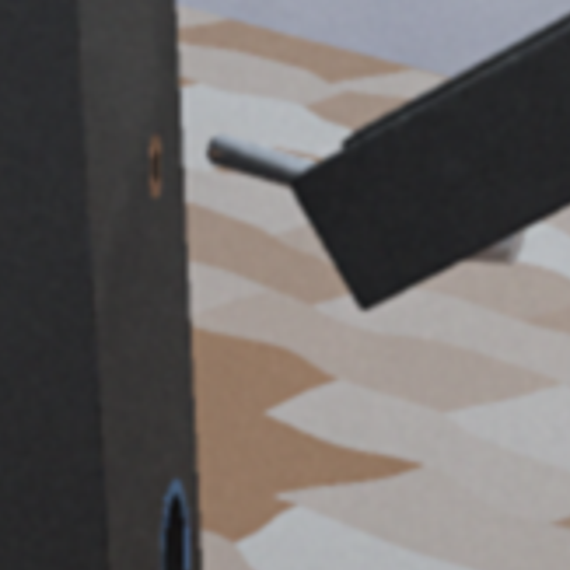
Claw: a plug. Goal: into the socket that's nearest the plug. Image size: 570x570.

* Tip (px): (211, 147)
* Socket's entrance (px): (155, 166)
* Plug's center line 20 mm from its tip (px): (366, 194)
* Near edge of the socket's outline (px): (152, 166)
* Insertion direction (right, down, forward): [-0.99, -0.02, 0.17]
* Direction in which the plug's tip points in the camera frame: [-0.91, -0.31, 0.26]
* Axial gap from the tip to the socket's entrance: 5.1 mm
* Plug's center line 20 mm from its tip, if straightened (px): (377, 147)
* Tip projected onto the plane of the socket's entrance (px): (169, 147)
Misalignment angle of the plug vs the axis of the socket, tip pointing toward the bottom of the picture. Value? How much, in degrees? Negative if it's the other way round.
-16
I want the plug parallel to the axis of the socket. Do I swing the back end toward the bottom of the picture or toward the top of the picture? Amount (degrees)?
16° up
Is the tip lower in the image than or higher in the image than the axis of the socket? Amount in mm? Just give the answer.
2.3 mm higher
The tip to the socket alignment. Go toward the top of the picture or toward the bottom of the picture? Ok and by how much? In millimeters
2.3 mm down
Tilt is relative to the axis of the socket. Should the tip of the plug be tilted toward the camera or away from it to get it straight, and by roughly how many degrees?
Toward the camera, 8°
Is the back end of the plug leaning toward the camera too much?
Yes
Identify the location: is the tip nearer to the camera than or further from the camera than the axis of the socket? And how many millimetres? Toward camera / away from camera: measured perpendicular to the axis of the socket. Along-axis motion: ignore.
Hard to tell from this view: probably between 6.0 mm further and 16.0 mm further. I'd look again from closer, or from another side.
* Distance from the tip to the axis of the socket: 9.6 mm
